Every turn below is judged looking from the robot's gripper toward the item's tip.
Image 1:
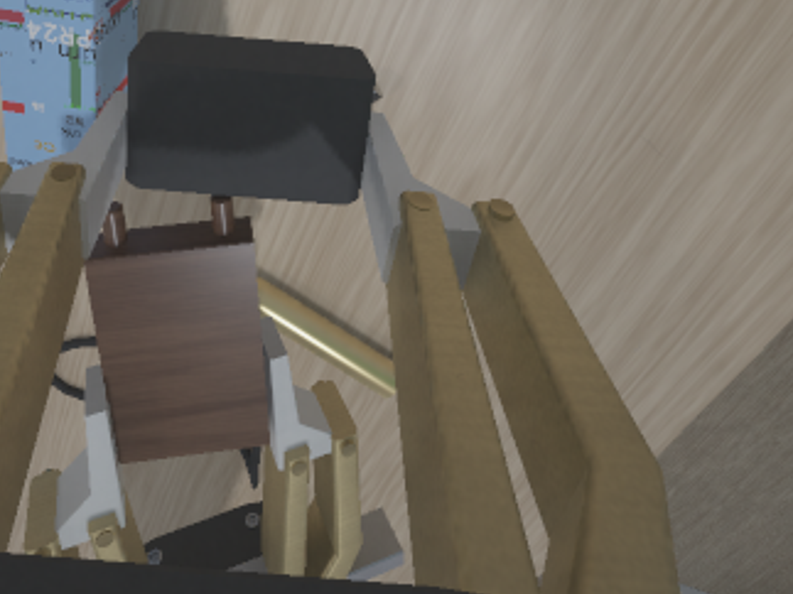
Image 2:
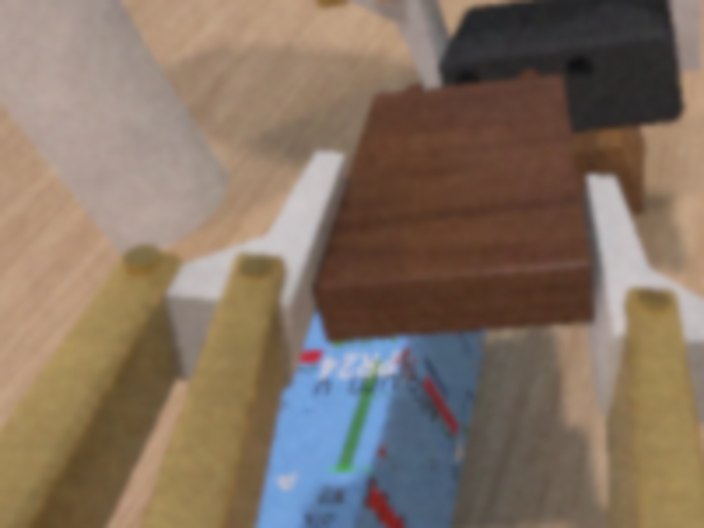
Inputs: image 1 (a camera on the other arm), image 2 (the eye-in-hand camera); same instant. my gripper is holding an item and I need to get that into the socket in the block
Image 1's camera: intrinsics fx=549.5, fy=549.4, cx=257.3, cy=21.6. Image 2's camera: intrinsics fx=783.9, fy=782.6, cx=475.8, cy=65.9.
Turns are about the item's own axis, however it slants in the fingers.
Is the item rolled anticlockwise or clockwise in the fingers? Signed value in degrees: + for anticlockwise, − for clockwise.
+12
